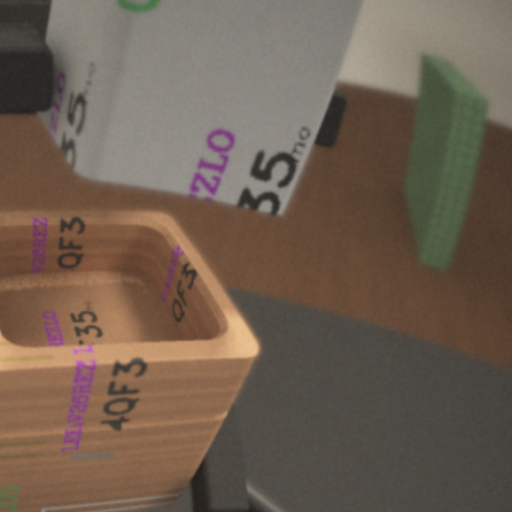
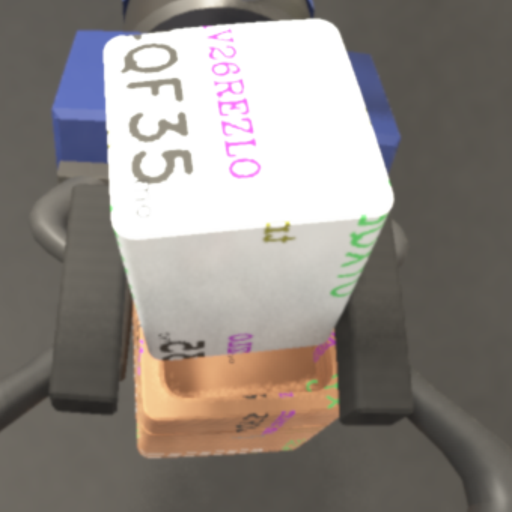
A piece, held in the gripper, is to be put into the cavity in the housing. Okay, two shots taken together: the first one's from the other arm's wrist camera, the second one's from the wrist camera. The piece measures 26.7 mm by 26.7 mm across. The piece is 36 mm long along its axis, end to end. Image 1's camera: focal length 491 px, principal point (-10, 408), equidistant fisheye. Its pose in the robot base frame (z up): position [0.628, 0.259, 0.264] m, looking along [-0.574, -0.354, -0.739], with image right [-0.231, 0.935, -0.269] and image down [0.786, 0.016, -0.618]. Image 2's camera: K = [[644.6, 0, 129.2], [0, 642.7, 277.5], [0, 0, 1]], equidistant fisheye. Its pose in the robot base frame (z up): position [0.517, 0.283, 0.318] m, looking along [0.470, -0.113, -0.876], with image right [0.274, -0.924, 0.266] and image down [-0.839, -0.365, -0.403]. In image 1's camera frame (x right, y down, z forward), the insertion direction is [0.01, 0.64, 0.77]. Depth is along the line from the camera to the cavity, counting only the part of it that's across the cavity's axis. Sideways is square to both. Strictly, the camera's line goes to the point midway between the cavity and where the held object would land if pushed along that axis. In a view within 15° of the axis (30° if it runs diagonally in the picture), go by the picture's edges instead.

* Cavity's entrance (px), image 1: (96, 268)
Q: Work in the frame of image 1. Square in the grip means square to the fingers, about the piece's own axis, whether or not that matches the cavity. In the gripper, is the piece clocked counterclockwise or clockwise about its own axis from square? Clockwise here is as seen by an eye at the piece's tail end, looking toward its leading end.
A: Counterclockwise
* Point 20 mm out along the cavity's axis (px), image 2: (268, 260)
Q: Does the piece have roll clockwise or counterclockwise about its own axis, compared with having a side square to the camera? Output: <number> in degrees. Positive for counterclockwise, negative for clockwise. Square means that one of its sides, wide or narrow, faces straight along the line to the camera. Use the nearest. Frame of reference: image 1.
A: 26.4
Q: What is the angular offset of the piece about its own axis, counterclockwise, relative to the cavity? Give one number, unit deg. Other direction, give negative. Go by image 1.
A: 1.2
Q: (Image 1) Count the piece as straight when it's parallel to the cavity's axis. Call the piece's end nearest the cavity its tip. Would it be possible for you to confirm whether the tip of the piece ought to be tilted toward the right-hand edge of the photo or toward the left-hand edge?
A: It ought to be tilted toward the right-hand edge.
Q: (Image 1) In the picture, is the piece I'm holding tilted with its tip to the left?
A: Yes
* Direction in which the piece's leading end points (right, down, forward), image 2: [0.11, 0.43, 0.90]
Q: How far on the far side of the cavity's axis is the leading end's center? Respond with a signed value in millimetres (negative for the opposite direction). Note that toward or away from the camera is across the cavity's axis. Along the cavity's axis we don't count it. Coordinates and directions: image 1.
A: 2
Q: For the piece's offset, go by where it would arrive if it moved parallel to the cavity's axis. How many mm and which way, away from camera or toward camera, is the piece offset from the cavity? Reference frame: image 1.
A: 2 mm away from the camera.
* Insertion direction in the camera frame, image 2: [-0.01, 0.43, 0.90]
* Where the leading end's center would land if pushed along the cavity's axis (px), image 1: (131, 266)
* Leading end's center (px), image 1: (151, 152)
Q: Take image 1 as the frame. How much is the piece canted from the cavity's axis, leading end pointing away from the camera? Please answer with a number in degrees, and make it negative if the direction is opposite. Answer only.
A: -2.3
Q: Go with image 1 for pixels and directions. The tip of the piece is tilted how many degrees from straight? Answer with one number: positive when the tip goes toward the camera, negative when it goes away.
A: +2.3°
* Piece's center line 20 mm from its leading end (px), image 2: (234, 198)
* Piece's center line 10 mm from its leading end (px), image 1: (172, 80)
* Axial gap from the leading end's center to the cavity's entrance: 18 mm
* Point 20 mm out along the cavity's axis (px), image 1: (113, 136)
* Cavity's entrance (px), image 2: (245, 311)
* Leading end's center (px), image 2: (230, 269)
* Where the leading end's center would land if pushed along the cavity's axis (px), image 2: (215, 315)
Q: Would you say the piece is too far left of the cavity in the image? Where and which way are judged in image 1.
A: No
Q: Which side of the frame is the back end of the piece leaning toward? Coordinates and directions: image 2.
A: Left
